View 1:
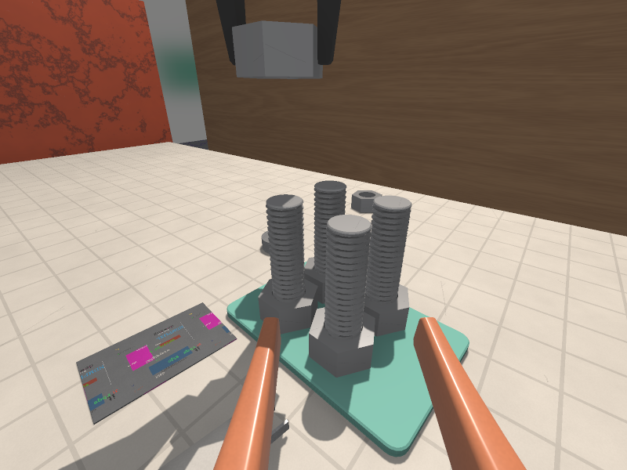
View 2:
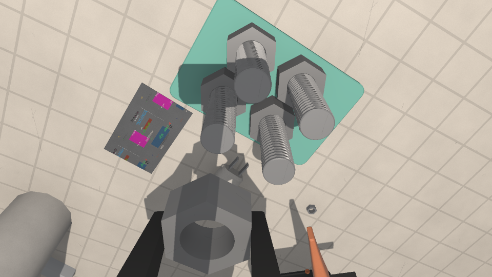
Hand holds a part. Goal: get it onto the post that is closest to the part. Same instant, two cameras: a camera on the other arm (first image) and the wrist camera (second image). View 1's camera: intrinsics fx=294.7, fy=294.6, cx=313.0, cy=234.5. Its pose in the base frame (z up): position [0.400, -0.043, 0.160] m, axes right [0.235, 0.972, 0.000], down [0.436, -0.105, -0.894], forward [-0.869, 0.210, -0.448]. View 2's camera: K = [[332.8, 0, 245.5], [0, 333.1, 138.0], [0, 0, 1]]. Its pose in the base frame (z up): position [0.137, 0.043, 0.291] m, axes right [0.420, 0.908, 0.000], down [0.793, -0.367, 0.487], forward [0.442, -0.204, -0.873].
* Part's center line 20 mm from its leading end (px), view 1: (279, 30)
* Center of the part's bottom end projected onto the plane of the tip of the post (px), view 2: (220, 142)
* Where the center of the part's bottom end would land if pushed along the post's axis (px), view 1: (286, 201)
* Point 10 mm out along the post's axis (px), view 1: (283, 184)
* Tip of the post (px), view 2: (217, 139)
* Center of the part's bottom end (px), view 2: (211, 209)

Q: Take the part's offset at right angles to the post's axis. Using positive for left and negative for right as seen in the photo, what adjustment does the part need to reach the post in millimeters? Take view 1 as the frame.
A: +1.2 mm

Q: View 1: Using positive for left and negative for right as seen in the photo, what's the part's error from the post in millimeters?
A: -1.2 mm
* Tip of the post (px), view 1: (284, 200)

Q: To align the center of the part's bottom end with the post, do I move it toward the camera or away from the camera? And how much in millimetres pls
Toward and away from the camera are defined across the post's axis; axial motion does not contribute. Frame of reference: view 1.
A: Away, 2.5 mm
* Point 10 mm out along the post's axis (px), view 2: (216, 147)
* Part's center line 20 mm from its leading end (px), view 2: (207, 240)
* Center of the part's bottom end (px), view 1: (281, 77)
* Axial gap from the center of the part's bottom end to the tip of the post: 66.8 mm
